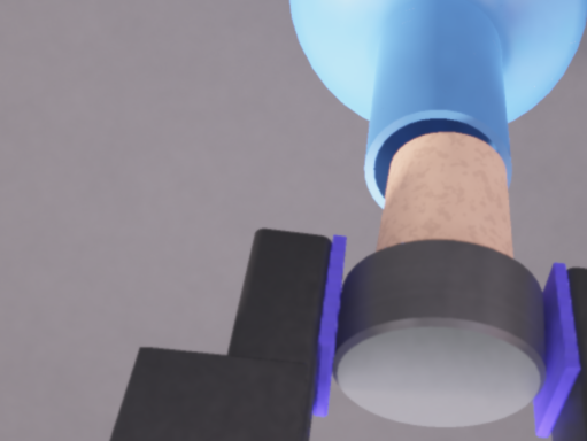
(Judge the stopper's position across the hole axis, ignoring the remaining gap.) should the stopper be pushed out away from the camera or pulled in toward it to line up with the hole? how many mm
pushed out away from the camera, 2.3 mm
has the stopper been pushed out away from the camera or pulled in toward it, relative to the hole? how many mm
pulled in toward the camera, 2.3 mm
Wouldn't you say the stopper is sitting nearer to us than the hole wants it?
Yes
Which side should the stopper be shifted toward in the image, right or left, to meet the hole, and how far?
Left, 1.9 mm
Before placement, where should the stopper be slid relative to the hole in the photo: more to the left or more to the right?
It should be slid more to the left.
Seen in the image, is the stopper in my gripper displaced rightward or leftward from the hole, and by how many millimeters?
Rightward, 1.9 mm
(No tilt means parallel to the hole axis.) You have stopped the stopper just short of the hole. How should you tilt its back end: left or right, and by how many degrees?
Right, 2°
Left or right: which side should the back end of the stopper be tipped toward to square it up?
Right
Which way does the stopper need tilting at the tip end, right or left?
Left
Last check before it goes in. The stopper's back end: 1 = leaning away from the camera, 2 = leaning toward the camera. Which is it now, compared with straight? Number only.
1
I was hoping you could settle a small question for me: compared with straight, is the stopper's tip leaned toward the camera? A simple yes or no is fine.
Yes
